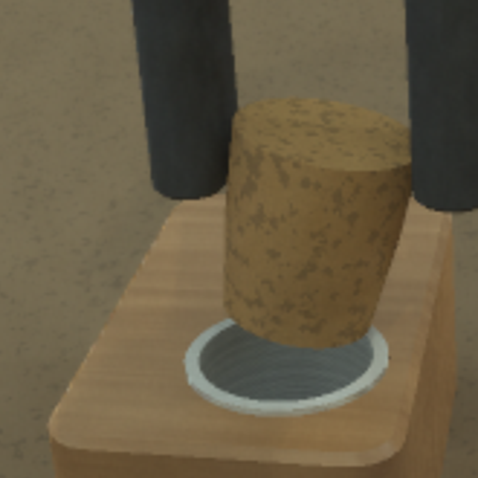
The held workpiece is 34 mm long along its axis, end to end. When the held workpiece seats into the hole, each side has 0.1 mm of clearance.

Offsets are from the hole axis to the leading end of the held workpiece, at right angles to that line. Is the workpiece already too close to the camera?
No
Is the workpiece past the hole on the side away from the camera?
Yes
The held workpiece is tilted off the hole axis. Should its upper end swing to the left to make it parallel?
yes
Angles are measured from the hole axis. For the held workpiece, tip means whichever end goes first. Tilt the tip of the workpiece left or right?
Right
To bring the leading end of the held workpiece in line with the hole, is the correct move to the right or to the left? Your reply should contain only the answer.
left
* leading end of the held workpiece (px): (296, 310)
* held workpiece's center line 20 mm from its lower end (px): (314, 207)
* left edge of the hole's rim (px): (198, 360)
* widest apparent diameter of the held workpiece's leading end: 149 px
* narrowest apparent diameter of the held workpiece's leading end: 68 px
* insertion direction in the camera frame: [0.11, 0.91, 0.40]
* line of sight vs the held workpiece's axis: 63°
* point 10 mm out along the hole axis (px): (281, 303)
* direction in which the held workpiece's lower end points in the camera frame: [-0.11, 0.91, 0.40]
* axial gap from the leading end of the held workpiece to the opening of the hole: 4.8 mm
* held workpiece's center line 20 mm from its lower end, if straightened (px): (289, 207)
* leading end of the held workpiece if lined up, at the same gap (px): (283, 330)
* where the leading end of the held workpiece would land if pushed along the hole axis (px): (298, 334)
